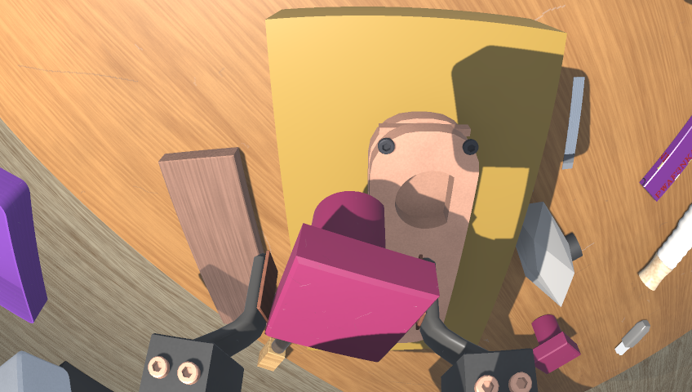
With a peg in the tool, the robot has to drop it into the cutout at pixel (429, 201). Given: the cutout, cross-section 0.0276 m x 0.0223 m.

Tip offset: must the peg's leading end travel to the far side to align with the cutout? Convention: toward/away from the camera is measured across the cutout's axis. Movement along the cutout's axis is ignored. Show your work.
Tip at (351, 219), cutout at (429, 201)
Gap along the axis ≈ 23.1 mm
Pushed straight in, it lands at (351, 181)
Its miss has a component of 31.9 px to the near side
Scale that way ≈ 2.18 px/mm
Offset = 31.9 / 2.18 = 14.6 mm
=> yes
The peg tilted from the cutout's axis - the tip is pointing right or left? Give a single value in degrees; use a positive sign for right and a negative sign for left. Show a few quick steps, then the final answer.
Tip at (351, 219)
30 mm back along its center line: (346, 292)
If it were straight, that would be at (351, 289)
The difference has a component of 5.6 px left
At about 3.77 px/mm, that's 5.6 / 3.77 = 1.5 mm
Its rear end leans asin(1.5 / 30) = 3° that way, so its tip points right
=> 3
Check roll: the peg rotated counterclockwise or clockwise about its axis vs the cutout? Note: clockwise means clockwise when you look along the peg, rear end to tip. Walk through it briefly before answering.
Across its tip, its midline runs from (326, 211) to (375, 227)
Matched to the cutout, that would run from (325, 219) to (377, 220)
So it's rolled about 22° clockwise
=> clockwise
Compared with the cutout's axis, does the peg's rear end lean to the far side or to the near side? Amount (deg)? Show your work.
If it were straight, the peg would be seen about 38° from end-on
It's seen about 40° from end-on
Its rear end leans 40 - 38 = 2° to the far side, so its tip points to the near side
=> 2° to the far side
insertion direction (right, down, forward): [0.01, -0.57, 0.82]
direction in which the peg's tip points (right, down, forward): [0.05, -0.60, 0.80]
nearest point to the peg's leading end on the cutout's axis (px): (440, 240)
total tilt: 3°
